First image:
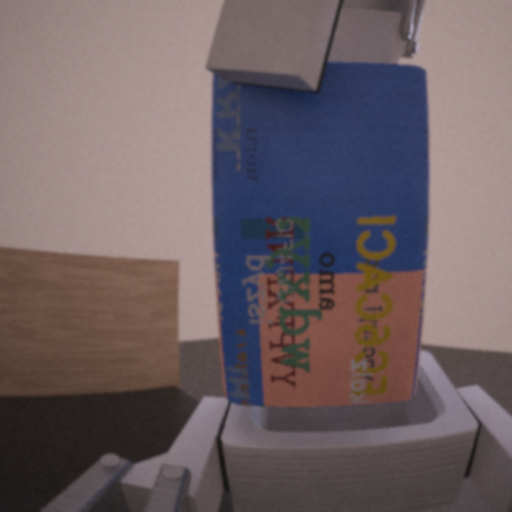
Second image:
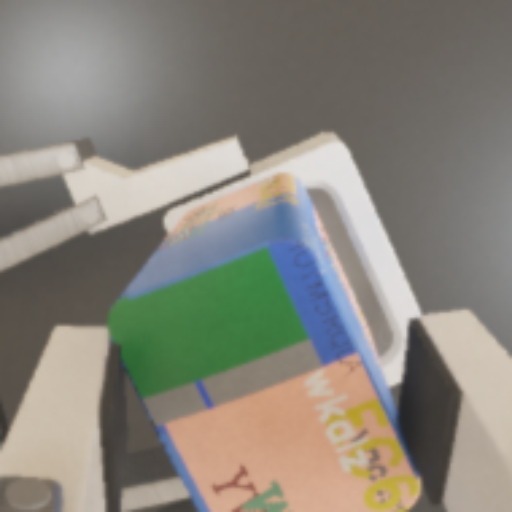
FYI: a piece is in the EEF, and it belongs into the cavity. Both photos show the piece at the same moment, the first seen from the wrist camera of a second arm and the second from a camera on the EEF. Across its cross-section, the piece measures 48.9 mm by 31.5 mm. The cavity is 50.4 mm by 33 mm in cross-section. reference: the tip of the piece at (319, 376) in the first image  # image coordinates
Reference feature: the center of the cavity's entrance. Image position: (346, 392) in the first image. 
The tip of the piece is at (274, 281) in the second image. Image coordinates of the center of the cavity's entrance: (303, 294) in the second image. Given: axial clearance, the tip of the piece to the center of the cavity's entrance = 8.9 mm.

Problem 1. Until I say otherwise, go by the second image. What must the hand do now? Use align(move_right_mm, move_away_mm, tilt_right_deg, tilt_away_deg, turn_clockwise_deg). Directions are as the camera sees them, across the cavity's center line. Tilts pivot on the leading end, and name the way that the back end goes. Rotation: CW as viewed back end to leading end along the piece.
align(7.0, 6.0, 0, 0, 0)
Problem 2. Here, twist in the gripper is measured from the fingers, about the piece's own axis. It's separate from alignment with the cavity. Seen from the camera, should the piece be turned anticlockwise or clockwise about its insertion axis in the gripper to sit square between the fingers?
Clockwise
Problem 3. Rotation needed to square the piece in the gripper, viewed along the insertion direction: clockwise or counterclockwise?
Clockwise
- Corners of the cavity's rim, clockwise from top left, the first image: (266, 366), (413, 361), (444, 416), (255, 426)
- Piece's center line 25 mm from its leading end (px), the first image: (319, 293)
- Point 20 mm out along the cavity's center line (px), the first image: (348, 334)
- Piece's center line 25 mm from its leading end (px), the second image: (272, 311)
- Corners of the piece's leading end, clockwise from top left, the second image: (175, 217), (293, 168), (371, 340), (254, 387)
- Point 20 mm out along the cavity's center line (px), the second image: (304, 318)
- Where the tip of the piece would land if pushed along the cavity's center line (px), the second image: (275, 272)
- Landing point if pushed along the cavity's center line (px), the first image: (319, 401)
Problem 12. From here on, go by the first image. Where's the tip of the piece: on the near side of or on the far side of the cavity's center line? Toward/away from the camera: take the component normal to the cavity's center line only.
Near side
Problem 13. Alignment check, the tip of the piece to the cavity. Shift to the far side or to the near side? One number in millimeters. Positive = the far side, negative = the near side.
4.8
